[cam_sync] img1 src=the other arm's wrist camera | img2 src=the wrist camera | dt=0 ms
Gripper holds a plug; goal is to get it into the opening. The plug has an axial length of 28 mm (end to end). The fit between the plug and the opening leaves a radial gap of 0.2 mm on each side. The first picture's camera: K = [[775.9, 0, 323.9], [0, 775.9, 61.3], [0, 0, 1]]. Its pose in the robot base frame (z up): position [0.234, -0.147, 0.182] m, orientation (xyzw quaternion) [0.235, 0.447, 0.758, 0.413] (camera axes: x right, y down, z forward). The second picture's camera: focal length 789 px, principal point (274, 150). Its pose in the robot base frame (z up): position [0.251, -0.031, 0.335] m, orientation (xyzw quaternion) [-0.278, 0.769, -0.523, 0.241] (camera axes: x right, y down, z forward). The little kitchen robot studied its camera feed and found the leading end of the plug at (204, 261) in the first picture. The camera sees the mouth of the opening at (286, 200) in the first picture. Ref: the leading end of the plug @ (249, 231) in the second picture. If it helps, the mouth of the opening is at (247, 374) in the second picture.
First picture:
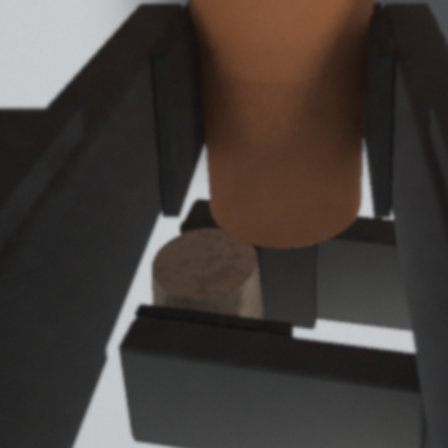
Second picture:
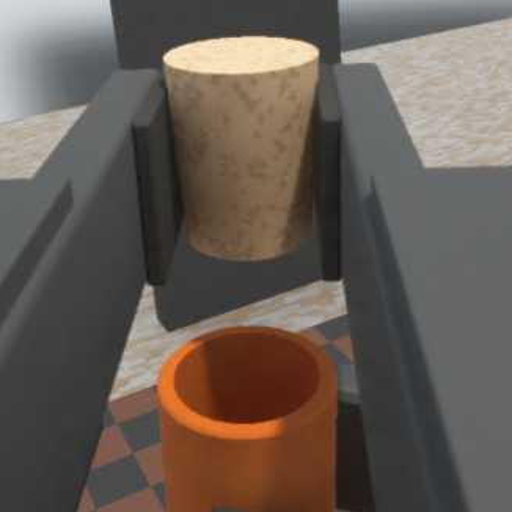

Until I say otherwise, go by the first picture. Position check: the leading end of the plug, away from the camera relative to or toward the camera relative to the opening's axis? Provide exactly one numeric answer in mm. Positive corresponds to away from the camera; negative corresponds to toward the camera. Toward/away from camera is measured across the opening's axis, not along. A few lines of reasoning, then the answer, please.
The first picture: leading end at (204, 261), opening at (286, 200)
The second picture: leading end at (249, 231), opening at (247, 374)
Let g be the gap along the axis, d the offset away from the first picture's camera, and s the offset to the right in the first picture
s ≈ -14.7 mm
In the first picture it looks 10.5 mm out along the axis: 0.81 g - 0.58 d - 0.04 s = 10.5
In the second picture it looks 1.1 mm across the axis (right is positive): -0.94 d - 0.34 s = 1.1
Solving: g = 15.2 mm, d = 4.1 mm
Answer: 4.1
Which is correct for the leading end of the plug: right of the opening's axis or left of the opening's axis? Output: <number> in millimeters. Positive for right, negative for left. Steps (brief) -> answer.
Leading end at (204, 261), opening at (286, 200)
Gap along the axis ≈ 15.1 mm
Pushed straight in, it lands at (199, 192)
Its miss has a component of 86.4 px left
Scale that way ≈ 5.88 px/mm
Offset = 86.4 / 5.88 = 14.7 mm
Answer: -14.7
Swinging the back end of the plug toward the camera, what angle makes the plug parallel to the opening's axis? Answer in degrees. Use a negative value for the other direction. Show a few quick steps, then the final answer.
Leading end at (204, 261)
10 mm back along its center line: (207, 303)
If it were straight, that would be at (207, 304)
The difference has a component of 0.7 px away from the camera
At about 3.79 px/mm, that's 0.7 / 3.79 = 0.2 mm
Its back end leans asin(0.2 / 10) = 1° that way, so its leading end points toward the camera
Answer: 1
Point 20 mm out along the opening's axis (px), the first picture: (287, 291)
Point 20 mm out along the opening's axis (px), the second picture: (243, 250)
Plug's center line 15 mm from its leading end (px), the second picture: (245, 139)
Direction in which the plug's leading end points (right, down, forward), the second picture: [0.03, 0.94, 0.35]
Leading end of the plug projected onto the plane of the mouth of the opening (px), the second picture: (252, 315)
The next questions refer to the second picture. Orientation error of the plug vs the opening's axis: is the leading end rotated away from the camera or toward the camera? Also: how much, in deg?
0°
